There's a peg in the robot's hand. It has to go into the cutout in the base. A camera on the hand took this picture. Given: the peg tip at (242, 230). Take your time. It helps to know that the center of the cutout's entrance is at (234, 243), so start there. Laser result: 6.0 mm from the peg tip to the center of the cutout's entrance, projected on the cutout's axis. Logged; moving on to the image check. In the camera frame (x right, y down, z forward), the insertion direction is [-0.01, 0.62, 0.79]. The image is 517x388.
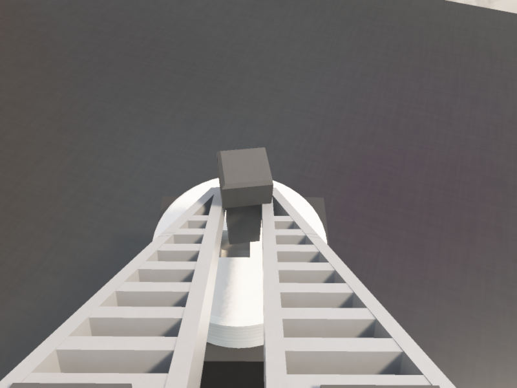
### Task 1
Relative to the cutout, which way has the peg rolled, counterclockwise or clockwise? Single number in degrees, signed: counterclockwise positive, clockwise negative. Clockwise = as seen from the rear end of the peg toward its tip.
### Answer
9
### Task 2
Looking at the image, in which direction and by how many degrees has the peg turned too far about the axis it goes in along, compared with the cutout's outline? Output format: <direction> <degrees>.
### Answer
counterclockwise 9
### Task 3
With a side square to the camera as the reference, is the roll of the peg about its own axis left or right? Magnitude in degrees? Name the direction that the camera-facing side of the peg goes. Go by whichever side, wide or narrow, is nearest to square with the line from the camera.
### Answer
9 deg right
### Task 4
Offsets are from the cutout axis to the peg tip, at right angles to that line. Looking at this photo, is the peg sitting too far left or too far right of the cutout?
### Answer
It's sitting too far right.
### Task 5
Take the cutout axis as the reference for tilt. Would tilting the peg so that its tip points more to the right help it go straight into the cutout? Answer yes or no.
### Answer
yes
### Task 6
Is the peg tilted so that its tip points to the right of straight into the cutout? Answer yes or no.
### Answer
no
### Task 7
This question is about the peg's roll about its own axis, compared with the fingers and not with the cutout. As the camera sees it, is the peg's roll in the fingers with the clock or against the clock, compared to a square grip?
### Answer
against the clock
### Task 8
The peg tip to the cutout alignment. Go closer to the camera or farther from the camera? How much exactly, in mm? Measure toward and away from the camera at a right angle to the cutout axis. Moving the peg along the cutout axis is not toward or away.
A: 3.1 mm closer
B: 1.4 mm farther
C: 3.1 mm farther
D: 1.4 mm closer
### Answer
D
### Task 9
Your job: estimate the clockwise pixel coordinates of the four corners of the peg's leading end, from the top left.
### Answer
(225, 219), (255, 216), (259, 241), (229, 244)
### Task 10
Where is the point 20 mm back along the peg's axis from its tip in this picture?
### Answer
(243, 194)
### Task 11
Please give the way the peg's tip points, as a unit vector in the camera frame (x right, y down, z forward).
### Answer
[-0.04, 0.62, 0.79]
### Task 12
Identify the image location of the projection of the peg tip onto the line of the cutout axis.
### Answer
(233, 234)
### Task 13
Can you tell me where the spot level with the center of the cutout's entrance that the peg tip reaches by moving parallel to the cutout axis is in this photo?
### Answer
(242, 239)
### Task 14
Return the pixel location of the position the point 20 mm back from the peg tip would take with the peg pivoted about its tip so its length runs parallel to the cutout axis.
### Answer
(241, 193)
